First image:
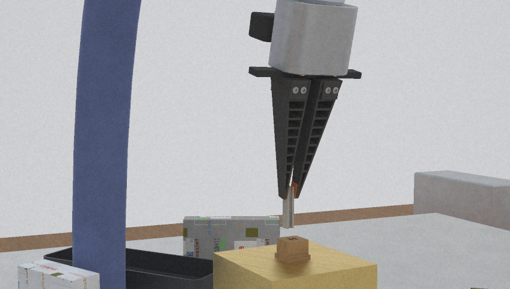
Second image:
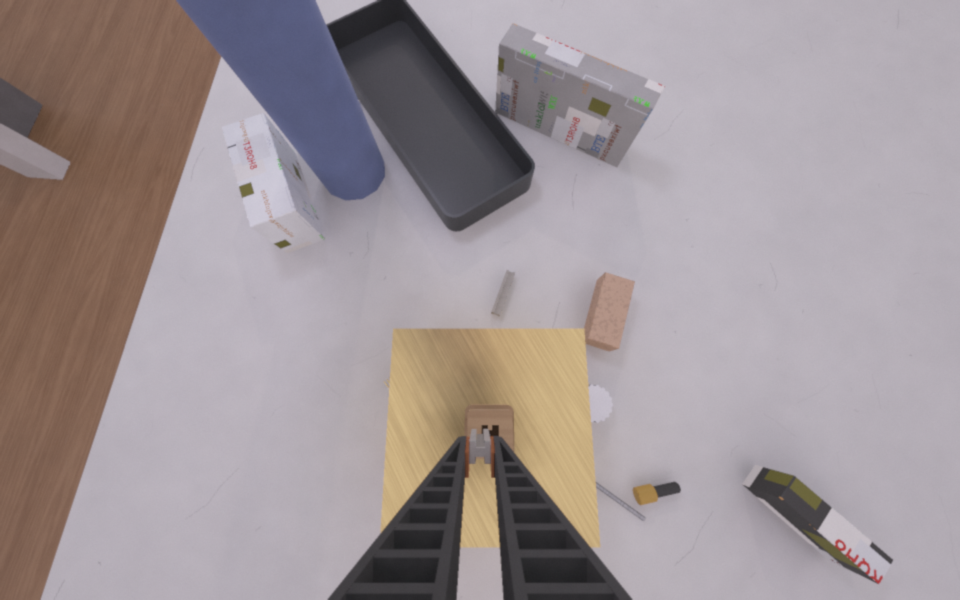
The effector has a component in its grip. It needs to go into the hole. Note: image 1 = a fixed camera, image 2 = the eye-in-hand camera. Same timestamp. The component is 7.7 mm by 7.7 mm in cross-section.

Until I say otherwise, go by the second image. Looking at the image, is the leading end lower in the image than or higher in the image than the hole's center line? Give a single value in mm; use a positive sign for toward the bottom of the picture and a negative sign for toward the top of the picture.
+0.1
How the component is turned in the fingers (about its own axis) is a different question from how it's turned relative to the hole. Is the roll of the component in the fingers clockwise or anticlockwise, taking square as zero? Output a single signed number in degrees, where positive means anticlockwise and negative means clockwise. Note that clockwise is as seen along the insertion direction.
0
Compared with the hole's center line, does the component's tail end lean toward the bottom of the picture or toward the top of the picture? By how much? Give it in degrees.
0 degrees
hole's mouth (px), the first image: (292, 238)
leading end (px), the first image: (288, 227)
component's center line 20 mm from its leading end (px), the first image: (288, 206)
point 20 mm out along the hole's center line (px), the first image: (292, 217)
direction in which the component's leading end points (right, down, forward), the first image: [0.00, 1.00, 0.08]
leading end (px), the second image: (480, 437)
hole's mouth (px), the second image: (490, 434)
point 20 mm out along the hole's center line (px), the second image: (491, 439)
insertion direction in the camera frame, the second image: [0.00, 0.25, 0.97]
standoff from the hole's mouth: 11.2 mm
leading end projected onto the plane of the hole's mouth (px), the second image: (480, 434)
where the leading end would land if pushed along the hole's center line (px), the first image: (288, 239)
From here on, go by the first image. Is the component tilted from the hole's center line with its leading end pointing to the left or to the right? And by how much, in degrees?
0 degrees
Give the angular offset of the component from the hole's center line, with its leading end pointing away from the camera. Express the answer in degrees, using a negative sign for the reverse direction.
0
